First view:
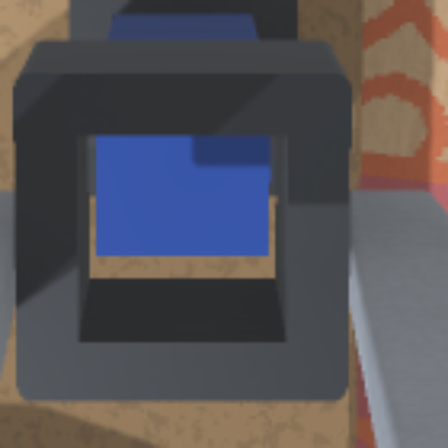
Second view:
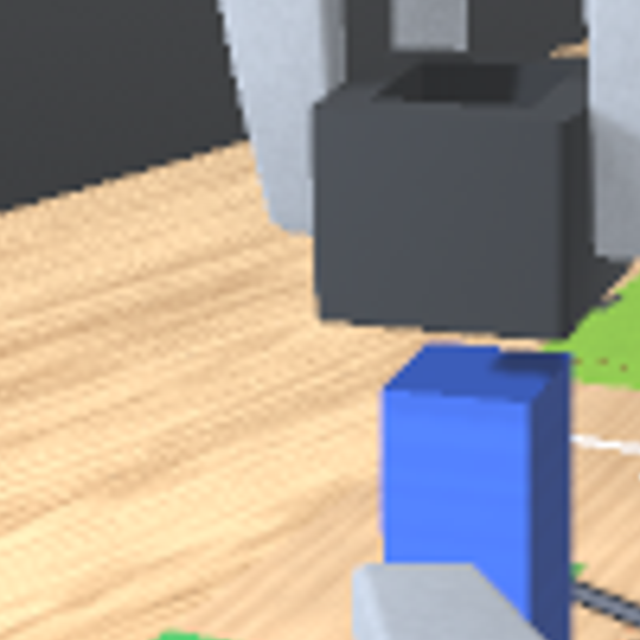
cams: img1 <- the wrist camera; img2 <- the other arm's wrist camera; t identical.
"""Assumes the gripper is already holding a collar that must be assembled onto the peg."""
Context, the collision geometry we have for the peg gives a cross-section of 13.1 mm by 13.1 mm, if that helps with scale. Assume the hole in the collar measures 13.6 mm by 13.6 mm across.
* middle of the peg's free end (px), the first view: (182, 170)
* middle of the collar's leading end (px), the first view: (182, 187)
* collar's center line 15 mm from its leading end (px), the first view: (182, 229)
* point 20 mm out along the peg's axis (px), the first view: (182, 223)
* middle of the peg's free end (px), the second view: (477, 371)
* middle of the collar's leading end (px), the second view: (476, 293)
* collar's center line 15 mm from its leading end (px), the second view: (475, 122)
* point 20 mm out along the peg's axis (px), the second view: (476, 145)
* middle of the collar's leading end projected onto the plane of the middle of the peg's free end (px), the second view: (477, 371)
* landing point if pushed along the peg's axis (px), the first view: (182, 170)
